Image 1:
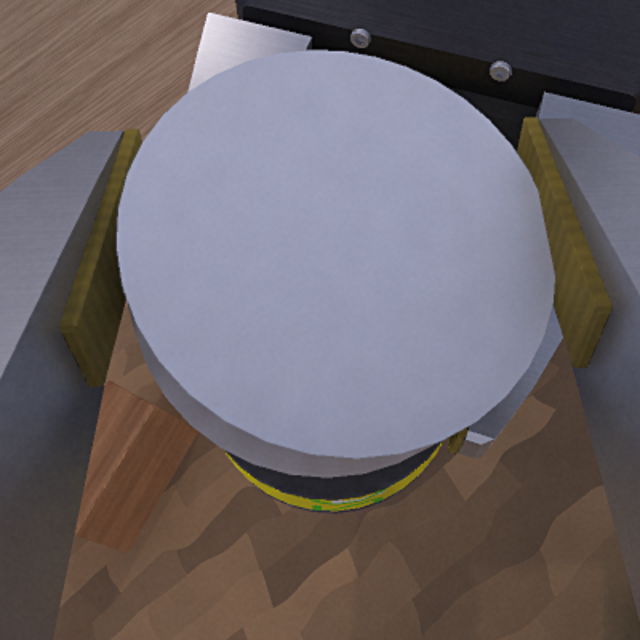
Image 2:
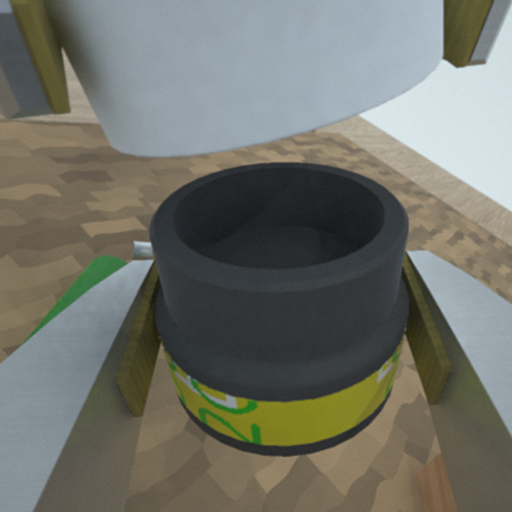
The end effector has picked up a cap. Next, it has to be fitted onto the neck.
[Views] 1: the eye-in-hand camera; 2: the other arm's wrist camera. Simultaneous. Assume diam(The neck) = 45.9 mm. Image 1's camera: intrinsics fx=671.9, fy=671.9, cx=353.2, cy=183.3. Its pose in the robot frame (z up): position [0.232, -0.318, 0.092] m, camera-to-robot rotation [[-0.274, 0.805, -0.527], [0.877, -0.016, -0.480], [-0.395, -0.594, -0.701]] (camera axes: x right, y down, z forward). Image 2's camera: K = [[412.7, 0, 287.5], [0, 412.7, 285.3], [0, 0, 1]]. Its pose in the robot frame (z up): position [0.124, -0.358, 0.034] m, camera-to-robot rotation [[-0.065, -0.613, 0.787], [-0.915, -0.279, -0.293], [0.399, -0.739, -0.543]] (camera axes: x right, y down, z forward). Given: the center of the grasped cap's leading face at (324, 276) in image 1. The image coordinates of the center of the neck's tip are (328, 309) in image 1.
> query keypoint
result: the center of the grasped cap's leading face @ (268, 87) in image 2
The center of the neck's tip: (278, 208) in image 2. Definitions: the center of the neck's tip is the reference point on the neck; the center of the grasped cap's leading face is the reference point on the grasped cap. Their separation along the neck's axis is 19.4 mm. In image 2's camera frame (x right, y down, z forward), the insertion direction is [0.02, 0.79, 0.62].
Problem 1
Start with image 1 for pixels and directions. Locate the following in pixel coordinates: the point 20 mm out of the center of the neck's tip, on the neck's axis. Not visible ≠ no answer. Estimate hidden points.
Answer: (325, 253)
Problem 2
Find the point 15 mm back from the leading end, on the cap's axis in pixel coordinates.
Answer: (345, 230)
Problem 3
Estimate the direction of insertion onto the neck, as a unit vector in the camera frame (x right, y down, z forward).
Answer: [-0.01, 0.55, 0.84]
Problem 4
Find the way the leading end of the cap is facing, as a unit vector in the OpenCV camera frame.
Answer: [-0.20, 0.49, 0.85]
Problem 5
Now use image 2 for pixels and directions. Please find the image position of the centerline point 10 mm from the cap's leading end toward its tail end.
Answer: (251, 13)
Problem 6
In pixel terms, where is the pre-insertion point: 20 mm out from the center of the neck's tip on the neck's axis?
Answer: (274, 87)
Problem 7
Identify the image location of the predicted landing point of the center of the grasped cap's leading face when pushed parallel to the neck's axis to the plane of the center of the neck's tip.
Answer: (273, 200)
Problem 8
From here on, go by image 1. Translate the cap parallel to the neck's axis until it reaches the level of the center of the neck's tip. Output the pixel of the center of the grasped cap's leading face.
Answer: (328, 328)
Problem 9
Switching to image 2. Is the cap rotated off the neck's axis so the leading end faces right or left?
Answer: right
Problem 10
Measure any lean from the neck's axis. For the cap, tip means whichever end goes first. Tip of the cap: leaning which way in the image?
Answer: Right
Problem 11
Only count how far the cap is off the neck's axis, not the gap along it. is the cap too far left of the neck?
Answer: yes
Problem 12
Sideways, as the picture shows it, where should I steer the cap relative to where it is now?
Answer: Further right
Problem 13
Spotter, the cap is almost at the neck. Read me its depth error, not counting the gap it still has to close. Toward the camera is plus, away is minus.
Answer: -3 mm
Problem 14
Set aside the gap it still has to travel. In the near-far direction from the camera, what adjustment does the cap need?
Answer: Move it nearer the camera.
